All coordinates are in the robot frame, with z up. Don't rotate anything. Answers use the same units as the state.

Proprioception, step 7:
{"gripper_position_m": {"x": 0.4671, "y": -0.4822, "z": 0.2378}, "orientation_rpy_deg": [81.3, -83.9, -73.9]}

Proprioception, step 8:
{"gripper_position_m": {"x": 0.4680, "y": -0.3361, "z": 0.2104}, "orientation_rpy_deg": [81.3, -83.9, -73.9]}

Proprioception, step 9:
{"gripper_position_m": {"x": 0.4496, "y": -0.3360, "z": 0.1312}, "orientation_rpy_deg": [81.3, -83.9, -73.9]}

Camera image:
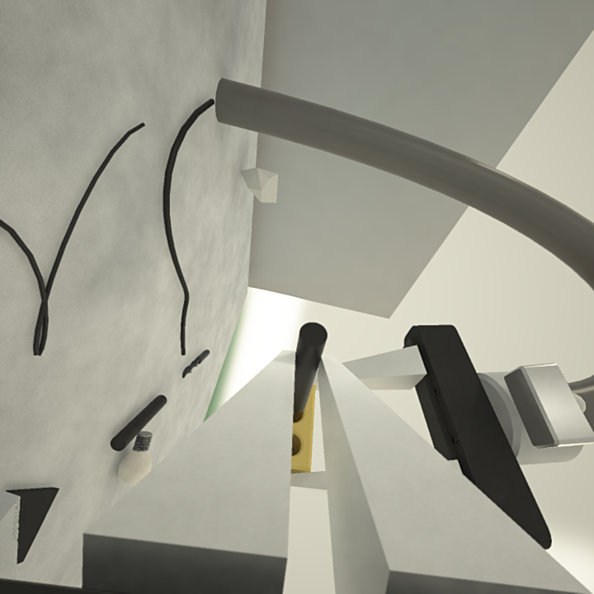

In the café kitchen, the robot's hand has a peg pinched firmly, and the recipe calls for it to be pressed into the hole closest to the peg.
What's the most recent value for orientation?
[81.3, -83.9, -73.9]

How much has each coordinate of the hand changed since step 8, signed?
{"x": -0.0184, "y": 0.0001, "z": -0.0792}
